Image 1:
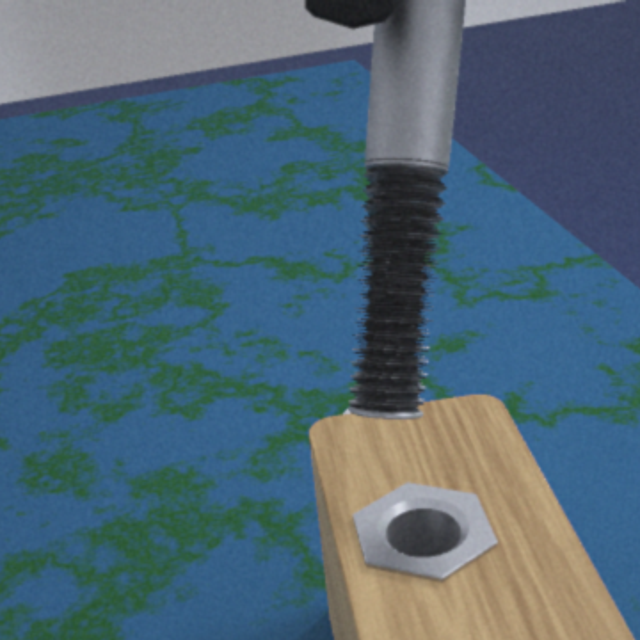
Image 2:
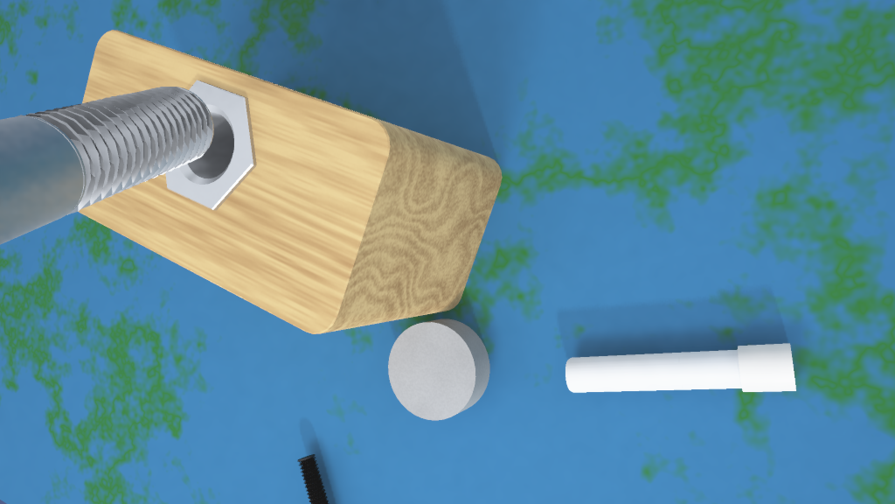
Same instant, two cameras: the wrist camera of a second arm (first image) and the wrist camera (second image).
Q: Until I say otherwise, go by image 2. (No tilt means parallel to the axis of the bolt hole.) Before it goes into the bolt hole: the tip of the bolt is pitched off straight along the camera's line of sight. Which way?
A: Away from the lens
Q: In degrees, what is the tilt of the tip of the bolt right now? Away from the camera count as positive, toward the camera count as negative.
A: +23°
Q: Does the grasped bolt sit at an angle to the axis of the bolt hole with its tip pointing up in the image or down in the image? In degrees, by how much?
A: Up, 15°
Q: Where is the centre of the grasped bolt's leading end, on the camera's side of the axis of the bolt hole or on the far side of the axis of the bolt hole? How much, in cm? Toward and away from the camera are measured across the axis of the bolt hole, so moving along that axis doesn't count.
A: Camera's side, 1.67 cm
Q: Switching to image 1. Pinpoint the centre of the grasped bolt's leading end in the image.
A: [385, 414]
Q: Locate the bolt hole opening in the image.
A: [423, 526]
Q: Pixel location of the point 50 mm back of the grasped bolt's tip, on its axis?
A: [404, 194]
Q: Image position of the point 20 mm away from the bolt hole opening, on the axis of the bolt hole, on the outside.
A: [424, 465]
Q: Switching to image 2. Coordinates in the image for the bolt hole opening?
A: [203, 144]
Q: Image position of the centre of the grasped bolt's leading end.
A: [179, 124]
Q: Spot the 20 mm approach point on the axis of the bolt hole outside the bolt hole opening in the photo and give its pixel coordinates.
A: [149, 134]
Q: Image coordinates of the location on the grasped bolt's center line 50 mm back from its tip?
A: [53, 163]
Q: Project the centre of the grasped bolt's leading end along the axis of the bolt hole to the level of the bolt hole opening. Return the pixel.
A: [247, 139]
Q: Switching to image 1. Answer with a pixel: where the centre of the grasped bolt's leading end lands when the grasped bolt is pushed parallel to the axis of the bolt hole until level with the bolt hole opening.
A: [387, 494]
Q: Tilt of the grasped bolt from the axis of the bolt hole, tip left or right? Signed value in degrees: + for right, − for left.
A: -6
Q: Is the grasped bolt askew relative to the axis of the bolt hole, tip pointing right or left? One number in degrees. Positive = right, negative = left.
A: -6
